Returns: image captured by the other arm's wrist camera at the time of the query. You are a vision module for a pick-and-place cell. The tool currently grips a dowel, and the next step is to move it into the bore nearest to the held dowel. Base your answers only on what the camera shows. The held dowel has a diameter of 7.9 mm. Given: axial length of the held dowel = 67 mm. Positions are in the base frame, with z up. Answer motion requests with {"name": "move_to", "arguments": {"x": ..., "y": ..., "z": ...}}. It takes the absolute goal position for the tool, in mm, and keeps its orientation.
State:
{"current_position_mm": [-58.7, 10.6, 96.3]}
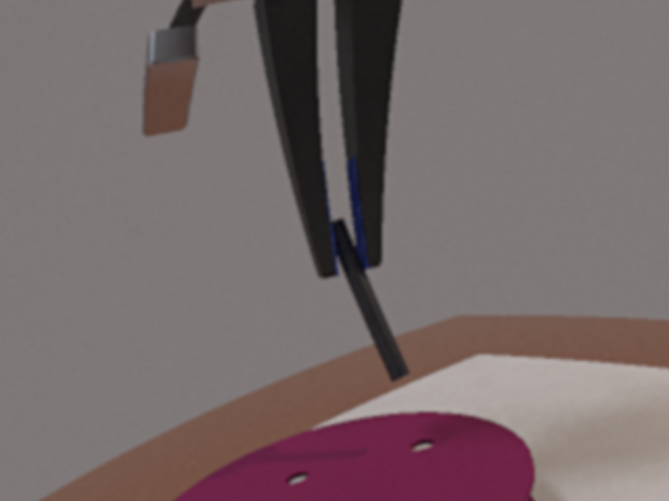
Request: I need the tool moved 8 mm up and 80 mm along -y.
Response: {"name": "move_to", "arguments": {"x": -58.7, "y": -69.4, "z": 104.3}}
